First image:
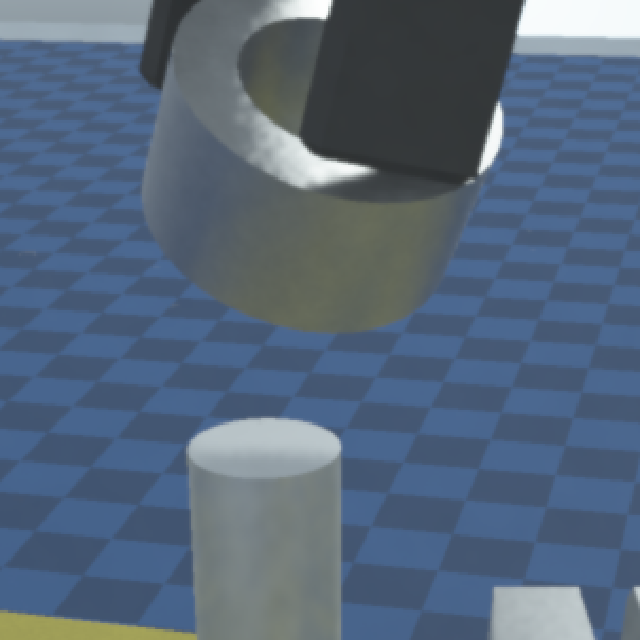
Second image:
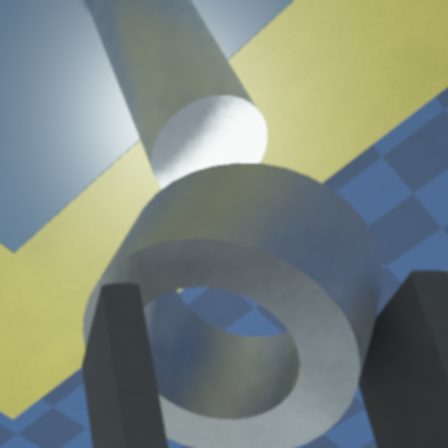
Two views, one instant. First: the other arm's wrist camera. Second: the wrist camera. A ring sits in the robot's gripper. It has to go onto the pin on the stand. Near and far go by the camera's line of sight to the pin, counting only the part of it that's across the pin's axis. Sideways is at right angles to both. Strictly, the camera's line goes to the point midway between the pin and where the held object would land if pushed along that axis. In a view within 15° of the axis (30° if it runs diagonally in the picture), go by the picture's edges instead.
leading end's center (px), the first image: x=296, y=219
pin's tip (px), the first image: x=264, y=447
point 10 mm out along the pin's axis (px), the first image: x=261, y=353
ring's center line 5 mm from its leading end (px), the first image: x=309, y=179
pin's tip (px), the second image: x=208, y=150
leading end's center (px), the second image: x=247, y=275
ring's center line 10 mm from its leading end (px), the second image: x=225, y=325
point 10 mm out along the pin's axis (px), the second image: x=228, y=190
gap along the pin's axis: 22.7 mm
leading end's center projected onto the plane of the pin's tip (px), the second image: x=201, y=177
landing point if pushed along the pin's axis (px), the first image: x=300, y=440

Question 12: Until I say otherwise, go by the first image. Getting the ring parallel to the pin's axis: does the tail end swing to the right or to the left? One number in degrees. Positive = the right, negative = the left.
-14

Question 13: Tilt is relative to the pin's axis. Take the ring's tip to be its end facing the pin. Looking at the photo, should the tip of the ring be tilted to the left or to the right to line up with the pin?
To the right.

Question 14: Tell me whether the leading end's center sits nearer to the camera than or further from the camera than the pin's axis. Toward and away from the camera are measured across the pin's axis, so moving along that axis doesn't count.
further

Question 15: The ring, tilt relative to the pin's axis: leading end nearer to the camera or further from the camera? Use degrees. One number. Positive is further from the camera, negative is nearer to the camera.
26
